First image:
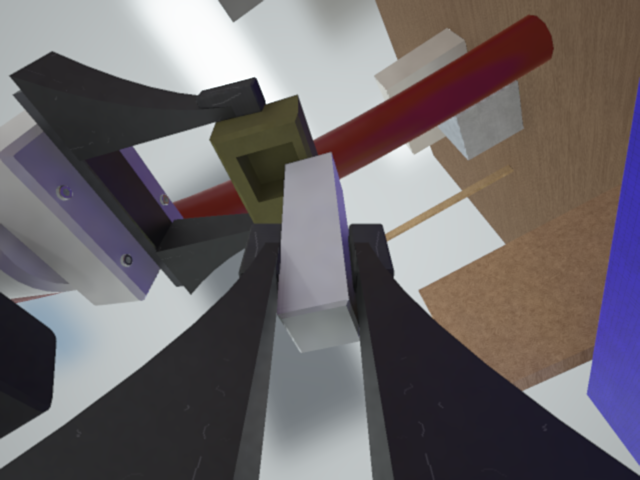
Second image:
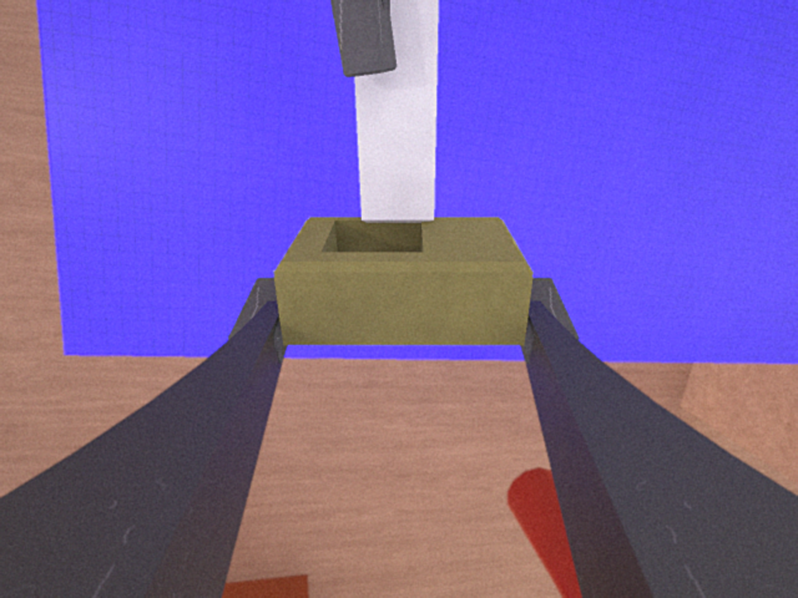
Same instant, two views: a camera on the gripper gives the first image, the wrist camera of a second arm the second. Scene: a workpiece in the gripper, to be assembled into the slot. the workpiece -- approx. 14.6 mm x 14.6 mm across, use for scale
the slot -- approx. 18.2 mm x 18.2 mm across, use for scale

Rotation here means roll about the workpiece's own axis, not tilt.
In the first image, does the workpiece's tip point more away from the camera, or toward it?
away
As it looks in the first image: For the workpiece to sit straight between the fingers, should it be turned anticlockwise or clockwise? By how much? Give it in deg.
16.0 degrees clockwise
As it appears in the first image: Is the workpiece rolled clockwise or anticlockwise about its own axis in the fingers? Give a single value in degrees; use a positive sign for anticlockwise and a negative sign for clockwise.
16.0
